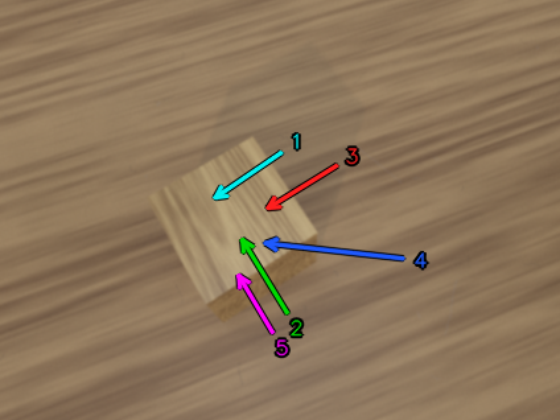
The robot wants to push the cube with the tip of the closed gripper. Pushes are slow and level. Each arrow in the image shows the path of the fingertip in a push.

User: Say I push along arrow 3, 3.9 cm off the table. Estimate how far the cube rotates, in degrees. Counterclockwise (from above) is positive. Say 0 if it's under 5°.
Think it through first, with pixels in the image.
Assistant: The push goes from (336, 165) to (268, 207).
In the image, it goes mostly left.
The center of mass is at (237, 232). Projected to the push's height, it's at (235, 227).
The push's line passes through the center of mass.
Pushing left, through the center of mass, slides it with almost no turn.
Answer: 0
